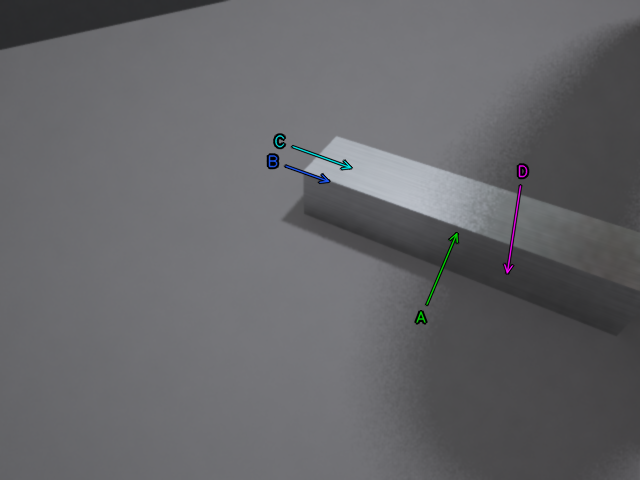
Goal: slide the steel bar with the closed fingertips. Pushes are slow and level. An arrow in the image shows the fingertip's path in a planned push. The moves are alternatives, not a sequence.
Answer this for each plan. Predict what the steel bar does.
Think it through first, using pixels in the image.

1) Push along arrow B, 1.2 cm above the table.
Center of mass: (459, 224)
Path: (285, 166) to (328, 181)
The line of the push goes through the center of mass.
That leaves almost no lever to turn it.
Answer: It slides along with almost no turn.

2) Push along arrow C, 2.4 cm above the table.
Center of mass: (459, 224)
Path: (292, 146) to (350, 167)
The line of the push goes through the center of mass.
That leaves almost no lever to turn it.
Answer: It slides along with almost no turn.
